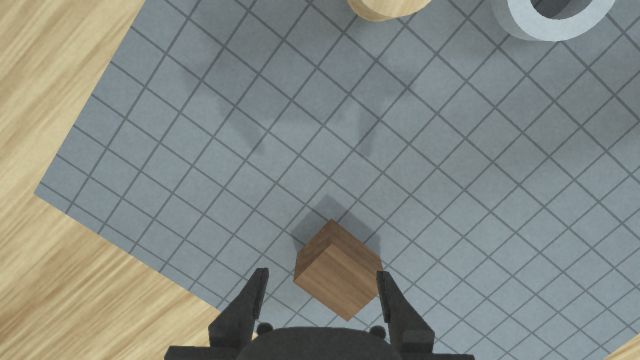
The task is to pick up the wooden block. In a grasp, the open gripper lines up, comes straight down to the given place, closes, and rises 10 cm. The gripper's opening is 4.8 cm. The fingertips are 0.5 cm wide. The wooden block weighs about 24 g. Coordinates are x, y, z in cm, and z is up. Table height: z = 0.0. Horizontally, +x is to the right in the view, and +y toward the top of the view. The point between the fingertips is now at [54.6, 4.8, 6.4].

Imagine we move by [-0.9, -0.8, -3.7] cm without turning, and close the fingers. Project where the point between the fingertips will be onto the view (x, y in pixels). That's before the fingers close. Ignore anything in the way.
[307, 246]

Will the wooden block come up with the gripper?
No.
